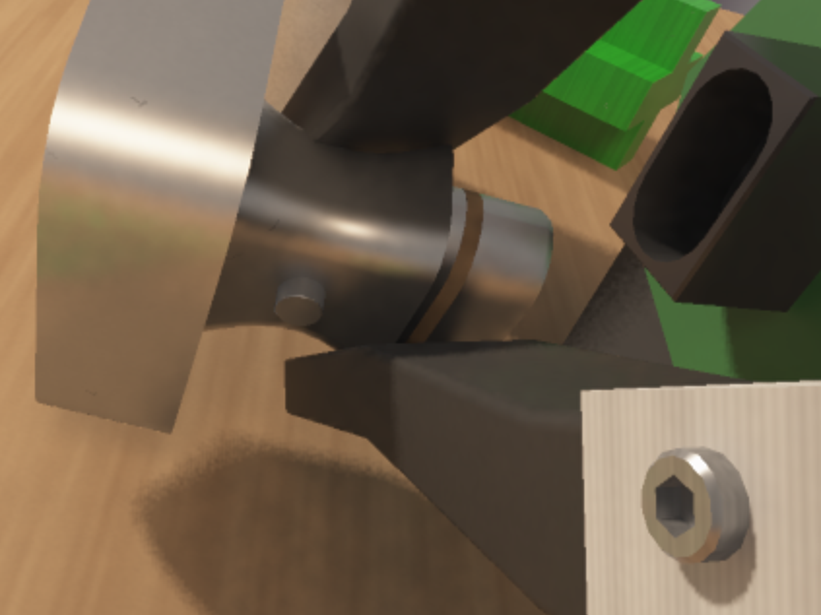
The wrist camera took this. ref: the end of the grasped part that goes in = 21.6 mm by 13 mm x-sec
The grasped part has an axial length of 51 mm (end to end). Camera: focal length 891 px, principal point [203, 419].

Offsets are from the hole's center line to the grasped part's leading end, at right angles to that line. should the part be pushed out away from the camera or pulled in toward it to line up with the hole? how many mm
pulled in toward the camera, 5.5 mm
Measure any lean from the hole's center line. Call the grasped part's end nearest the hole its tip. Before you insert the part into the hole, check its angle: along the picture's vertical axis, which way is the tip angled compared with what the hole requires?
Down
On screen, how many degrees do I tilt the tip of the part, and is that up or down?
8°, up
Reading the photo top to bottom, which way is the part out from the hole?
Toward the bottom
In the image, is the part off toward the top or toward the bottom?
Bottom
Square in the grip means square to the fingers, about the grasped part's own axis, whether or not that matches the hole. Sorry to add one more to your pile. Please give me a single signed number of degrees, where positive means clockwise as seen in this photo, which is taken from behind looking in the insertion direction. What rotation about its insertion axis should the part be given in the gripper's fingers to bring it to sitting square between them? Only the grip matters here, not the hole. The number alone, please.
31
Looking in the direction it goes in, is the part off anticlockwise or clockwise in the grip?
anticlockwise
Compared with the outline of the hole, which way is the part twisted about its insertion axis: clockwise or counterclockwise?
It's twisted clockwise.
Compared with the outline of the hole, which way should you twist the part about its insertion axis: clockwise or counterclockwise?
Twist it counterclockwise.
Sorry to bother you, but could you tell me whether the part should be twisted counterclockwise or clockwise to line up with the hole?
Counterclockwise
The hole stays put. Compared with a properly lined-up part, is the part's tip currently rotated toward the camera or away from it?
The tip is rotated 13° toward the camera.
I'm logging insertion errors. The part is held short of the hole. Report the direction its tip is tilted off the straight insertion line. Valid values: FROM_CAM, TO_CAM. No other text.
TO_CAM
